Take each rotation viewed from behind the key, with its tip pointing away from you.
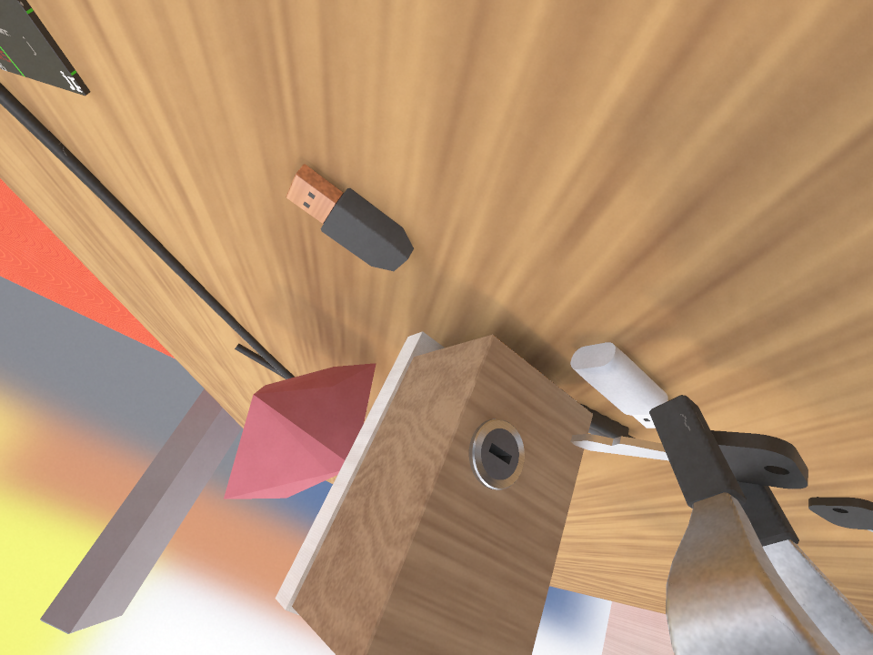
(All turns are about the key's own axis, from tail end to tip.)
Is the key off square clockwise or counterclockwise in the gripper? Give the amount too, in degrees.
clockwise, 4°
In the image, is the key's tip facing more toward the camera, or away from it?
away
